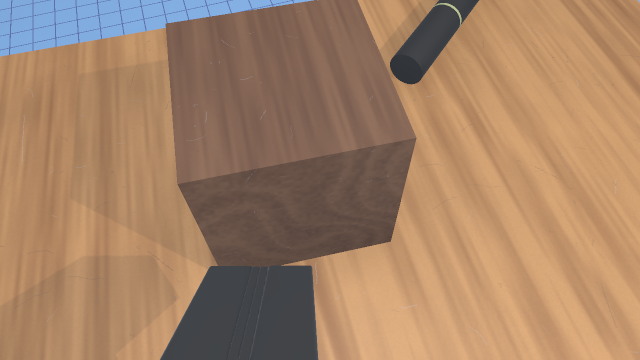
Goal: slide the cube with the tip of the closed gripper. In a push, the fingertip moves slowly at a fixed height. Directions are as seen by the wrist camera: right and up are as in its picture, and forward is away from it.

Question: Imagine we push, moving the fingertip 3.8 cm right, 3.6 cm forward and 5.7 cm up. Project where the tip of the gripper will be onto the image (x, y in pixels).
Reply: (402, 77)

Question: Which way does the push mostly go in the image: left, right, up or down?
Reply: up

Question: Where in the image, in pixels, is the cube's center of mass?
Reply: (286, 141)

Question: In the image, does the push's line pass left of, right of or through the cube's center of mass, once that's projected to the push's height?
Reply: Right of it

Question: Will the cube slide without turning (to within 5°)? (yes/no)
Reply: no

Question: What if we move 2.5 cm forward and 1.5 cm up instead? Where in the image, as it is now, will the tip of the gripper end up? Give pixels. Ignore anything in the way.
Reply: (273, 218)

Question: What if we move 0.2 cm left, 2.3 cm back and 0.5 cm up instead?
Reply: (232, 297)

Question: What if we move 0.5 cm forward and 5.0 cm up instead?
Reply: (264, 76)

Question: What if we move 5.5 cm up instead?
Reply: (262, 47)

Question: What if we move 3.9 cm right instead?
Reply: (438, 294)

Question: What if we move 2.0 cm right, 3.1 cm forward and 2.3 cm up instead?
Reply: (343, 190)
